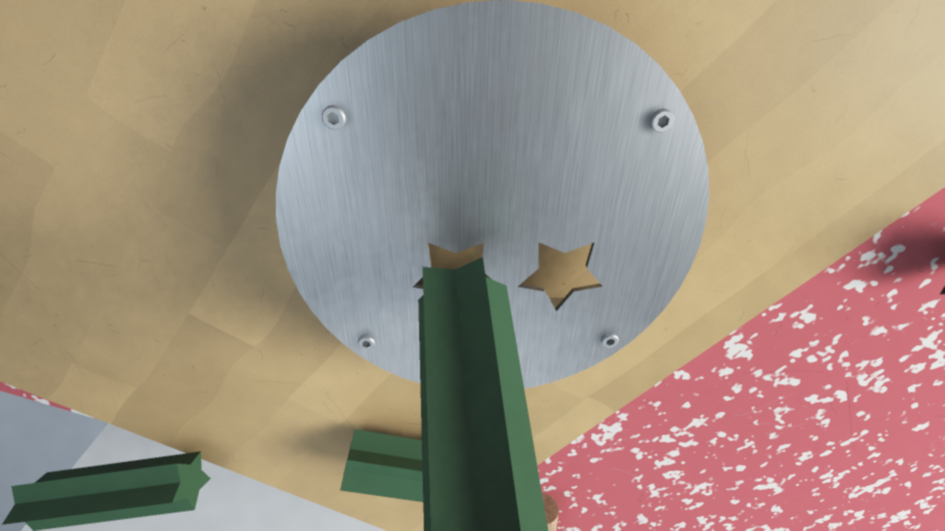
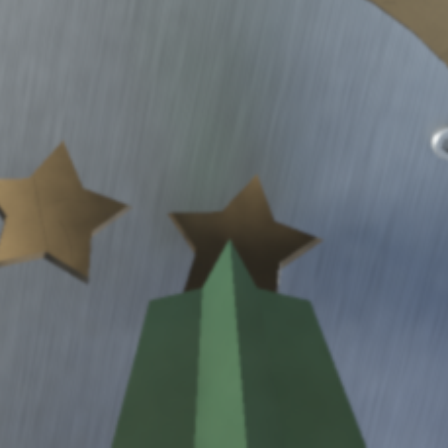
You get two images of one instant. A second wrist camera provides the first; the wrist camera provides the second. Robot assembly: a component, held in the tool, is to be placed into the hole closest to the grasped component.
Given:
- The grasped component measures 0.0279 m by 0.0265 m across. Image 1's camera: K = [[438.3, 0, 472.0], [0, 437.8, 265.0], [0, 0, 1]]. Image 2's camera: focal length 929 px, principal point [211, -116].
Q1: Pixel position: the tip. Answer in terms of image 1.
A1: [459, 284]

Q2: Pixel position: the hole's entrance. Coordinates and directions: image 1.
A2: [455, 275]

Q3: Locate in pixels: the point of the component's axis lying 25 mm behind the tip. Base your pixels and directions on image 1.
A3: [466, 361]

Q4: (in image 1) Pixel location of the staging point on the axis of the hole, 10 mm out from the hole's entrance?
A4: [455, 292]

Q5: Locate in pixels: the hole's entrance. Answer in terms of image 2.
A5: [240, 249]

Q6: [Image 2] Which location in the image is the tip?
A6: [229, 328]

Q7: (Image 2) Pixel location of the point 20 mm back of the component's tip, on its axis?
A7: [232, 366]

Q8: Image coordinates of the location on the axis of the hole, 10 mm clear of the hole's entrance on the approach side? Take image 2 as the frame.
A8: [242, 282]

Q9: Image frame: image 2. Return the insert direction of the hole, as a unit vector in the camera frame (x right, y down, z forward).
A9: [0.00, -0.20, 0.98]

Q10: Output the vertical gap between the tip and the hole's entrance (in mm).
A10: 15

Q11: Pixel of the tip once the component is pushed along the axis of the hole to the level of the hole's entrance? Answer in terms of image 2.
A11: [228, 276]

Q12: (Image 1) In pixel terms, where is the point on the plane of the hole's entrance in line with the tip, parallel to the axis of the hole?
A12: [459, 260]

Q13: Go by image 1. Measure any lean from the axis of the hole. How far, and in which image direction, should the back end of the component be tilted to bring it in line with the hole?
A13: 4.0° to the left

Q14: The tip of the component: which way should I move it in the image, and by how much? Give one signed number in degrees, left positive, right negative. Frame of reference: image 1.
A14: -4.0°

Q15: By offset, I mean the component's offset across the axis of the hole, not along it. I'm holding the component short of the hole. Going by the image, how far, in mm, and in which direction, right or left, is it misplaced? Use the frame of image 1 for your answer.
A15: 1 mm, right

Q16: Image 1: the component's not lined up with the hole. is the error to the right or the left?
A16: to the right

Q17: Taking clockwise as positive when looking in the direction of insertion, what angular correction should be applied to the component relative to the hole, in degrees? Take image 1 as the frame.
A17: 10.7°

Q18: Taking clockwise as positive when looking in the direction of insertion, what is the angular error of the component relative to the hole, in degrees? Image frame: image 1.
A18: -10.7°

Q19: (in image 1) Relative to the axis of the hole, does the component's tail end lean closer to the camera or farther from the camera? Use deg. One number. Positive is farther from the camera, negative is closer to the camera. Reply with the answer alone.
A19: 21.5

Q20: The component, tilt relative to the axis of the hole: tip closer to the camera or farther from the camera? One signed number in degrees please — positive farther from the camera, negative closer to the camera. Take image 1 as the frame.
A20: -21.5

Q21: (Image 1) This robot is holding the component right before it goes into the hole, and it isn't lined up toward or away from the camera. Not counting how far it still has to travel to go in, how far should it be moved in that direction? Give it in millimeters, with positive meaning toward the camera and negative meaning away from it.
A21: -6 mm

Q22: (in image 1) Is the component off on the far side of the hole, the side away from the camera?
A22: No

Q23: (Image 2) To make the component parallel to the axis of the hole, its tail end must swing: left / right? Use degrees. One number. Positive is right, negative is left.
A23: -0.7
